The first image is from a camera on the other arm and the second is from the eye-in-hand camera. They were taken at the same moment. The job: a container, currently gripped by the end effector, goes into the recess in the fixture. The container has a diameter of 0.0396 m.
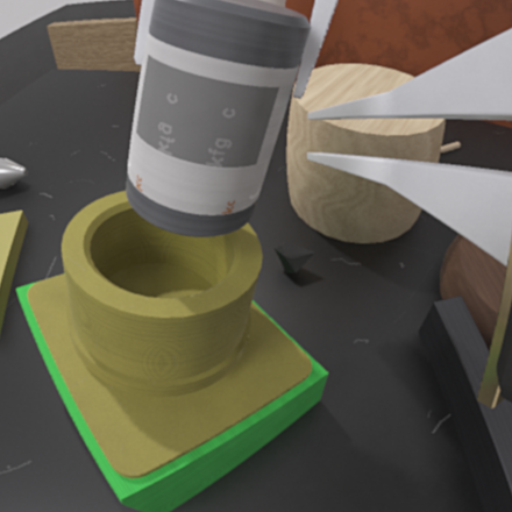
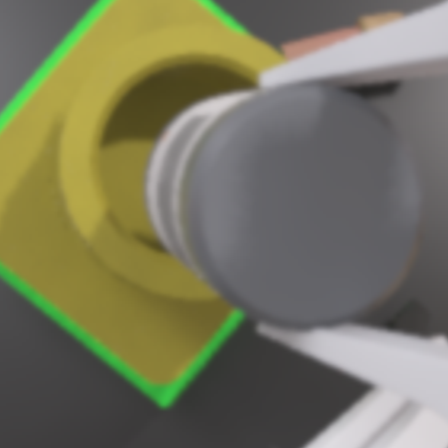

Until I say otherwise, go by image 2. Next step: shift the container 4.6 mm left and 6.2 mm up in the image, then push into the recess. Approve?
No. Swing the container's rear end 4° up in the image, pivoting on its leading end. Then make that move, and slide it straight in.
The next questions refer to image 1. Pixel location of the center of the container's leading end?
(189, 200)
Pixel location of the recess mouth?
(162, 240)
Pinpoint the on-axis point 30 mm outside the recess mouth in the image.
(169, 156)
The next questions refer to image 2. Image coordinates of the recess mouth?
(200, 161)
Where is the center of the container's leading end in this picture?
(232, 187)
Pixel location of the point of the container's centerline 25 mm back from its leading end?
(259, 194)
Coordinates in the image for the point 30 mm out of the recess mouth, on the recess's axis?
(226, 155)
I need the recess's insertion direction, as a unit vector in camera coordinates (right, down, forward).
[-0.11, -0.19, 0.98]
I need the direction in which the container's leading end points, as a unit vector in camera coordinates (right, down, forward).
[-0.11, -0.26, 0.96]
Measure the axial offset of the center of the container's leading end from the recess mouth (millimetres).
14.4
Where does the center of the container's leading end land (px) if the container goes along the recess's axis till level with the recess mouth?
(219, 187)
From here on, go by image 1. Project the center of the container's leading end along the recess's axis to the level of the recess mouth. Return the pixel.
(185, 237)
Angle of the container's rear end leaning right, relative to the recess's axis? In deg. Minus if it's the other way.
4
